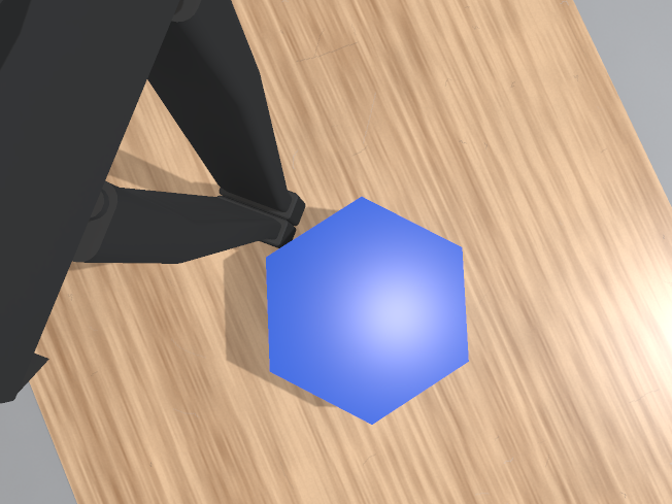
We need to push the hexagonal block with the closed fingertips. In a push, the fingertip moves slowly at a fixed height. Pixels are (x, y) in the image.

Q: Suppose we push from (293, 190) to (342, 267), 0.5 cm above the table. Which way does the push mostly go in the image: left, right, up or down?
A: down

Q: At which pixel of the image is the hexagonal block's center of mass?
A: (369, 309)

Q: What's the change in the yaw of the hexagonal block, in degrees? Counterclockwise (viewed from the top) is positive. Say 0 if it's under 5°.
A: 0
